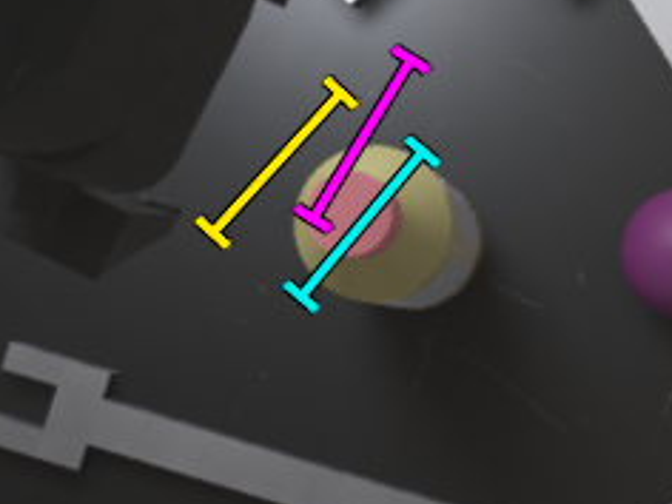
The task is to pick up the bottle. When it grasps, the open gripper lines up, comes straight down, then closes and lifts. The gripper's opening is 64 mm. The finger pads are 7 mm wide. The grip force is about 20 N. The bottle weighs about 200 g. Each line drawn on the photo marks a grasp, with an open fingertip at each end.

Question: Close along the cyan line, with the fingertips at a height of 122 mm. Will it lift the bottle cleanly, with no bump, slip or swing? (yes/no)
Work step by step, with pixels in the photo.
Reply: Open fingertips: (301, 296) and (422, 151)
Way in: clear.
The fingers overlap it by 25 mm from their tips.
Width at the pads: 28 mm
Once gripped, the pads press on it about 15° from head-on.
Weight: about 200 g
Center of mass: (391, 231), 1 mm horizontally from the middle of where it's gripped
The pads can hold that.
Answer: yes
